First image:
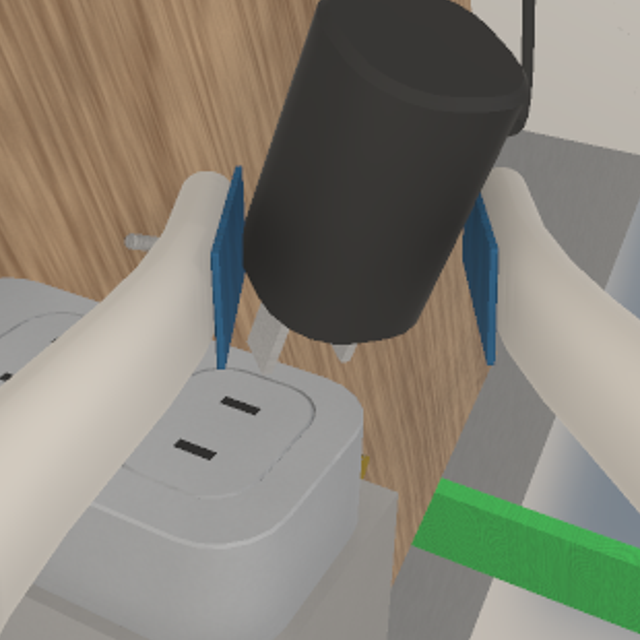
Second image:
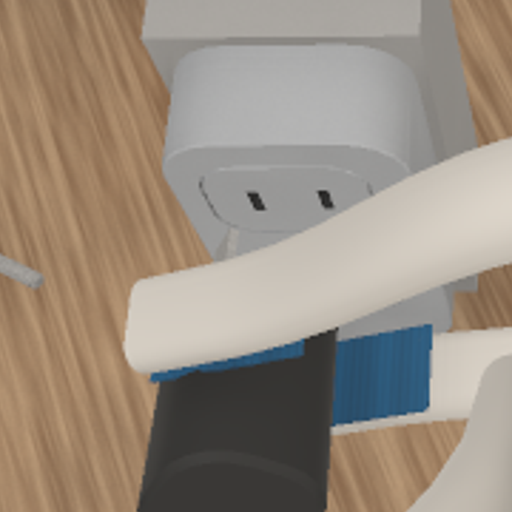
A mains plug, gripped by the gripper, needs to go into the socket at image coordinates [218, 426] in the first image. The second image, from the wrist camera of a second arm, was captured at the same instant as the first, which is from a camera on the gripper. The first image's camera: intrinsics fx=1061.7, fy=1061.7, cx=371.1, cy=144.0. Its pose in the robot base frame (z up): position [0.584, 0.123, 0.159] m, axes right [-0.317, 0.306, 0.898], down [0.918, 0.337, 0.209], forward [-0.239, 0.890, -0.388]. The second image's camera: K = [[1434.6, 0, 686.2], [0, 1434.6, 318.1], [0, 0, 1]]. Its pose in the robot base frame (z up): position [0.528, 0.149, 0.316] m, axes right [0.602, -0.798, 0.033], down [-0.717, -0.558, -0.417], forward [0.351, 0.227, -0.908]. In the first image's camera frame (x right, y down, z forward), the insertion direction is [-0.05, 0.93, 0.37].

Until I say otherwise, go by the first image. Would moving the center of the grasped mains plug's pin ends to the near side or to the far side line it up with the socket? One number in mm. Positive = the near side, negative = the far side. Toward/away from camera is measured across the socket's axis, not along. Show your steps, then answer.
The first image: leading end at [298, 353], socket at [218, 426]
The second image: leading end at [263, 253], socket at [291, 200]
Let g be the gap along the axis, d the offset away from the first image's camera, and s the offset to the right in the first image
s ≈ 11.8 mm
In the first image it looks 10.0 mm out along the axis: 0.8 g + 0.6 d - 0.03 s = 10.0
In the second image it looks -3.8 mm across the axis (right is positive): -0.7 d - 0.72 s = -3.8
Solving: g = 18.0 mm, d = -6.7 mm
Final answer: -6.7
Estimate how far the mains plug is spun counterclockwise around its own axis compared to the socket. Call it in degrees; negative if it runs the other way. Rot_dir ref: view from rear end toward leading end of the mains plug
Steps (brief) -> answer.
Across its leading end, its midline runs from [253, 360] to [340, 346]
Matched to the socket, that would run from [272, 380] to [321, 327]
So it's rolled about 35° clockwise
Final answer: -35
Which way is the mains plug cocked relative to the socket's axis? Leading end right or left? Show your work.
Leading end at [298, 353]
50 mm back along its center line: [412, 74]
If it were straight, that would be at [308, 21]
The difference has a component of 96.8 px right
At about 8.02 px/mm, that's 96.8 / 8.02 = 12.1 mm
Its rear end leans asin(12.1 / 50) = 14° that way, so its leading end points left
Final answer: Left
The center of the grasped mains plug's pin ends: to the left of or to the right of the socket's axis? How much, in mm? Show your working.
Leading end at [298, 353], socket at [218, 426]
Gap along the axis ≈ 17.8 mm
Pushed straight in, it lands at [294, 453]
Its miss has a component of 76.9 px right
Scale that way ≈ 6.51 px/mm
Offset = 76.9 / 6.51 = 11.8 mm
Final answer: 11.8 mm right
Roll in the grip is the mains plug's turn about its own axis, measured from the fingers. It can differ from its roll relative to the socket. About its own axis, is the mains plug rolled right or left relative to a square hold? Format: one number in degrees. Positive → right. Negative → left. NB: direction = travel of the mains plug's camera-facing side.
25
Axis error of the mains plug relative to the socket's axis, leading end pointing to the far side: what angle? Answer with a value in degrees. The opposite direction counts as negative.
14
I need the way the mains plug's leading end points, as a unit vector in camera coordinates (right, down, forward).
[-0.31, 0.78, 0.55]
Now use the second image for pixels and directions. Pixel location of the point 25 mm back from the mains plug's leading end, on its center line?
[250, 361]
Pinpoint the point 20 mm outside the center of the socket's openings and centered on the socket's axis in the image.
[282, 298]
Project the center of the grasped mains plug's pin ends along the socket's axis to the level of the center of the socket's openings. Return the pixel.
[272, 162]
